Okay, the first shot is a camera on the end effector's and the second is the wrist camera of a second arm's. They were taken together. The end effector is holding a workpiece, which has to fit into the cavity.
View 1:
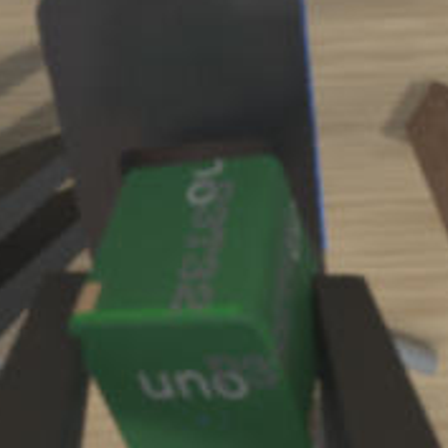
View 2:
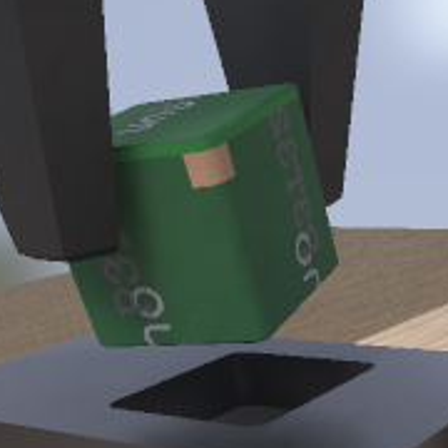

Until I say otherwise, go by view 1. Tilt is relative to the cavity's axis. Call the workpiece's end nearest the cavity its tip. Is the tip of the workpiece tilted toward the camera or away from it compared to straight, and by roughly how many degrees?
Toward the camera, 2°
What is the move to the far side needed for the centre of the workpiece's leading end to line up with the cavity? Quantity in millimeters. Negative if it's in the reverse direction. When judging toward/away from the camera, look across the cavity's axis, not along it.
5.8
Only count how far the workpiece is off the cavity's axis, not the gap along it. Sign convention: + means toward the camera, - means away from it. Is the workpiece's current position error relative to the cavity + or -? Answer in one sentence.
The error is +.
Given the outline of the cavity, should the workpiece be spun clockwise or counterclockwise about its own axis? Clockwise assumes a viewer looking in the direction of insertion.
clockwise
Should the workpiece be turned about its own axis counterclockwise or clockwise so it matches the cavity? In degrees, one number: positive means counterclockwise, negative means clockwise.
-12
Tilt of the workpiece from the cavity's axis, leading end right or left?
right
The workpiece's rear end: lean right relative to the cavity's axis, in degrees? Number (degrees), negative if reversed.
-11
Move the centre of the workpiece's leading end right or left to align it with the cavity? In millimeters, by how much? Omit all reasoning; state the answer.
3.4 mm left
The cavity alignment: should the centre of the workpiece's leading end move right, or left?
left
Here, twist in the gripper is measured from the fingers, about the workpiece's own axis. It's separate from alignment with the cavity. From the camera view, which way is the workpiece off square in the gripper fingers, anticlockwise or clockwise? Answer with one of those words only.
anticlockwise
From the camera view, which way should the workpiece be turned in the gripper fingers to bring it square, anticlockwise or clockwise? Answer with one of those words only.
clockwise
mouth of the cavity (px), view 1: (201, 203)
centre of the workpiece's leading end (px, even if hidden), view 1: (223, 224)
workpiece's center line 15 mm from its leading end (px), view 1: (203, 322)
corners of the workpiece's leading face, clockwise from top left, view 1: (127, 170), (274, 154), (319, 278), (178, 285)
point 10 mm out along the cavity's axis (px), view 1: (201, 257)
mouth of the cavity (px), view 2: (246, 384)
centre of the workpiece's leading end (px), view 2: (224, 303)
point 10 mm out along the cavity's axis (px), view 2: (234, 307)
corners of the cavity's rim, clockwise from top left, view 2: (101, 406), (236, 350), (382, 363), (258, 428)
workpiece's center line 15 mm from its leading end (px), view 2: (189, 191)
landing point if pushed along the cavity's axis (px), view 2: (235, 371)
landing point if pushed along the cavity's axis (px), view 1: (222, 176)
